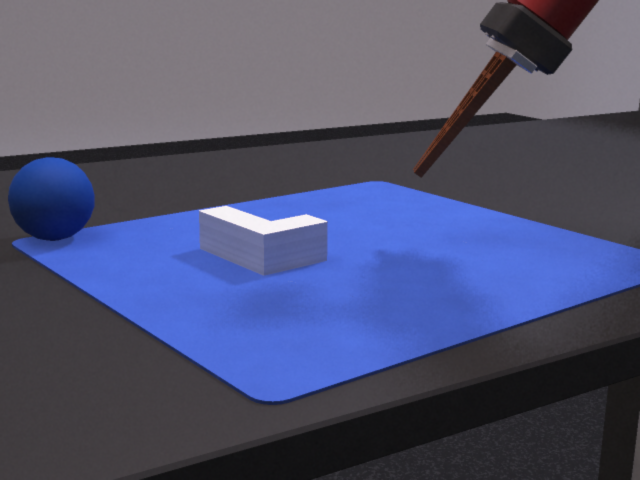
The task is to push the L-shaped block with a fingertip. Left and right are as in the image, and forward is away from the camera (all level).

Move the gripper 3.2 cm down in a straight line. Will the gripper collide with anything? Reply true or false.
false
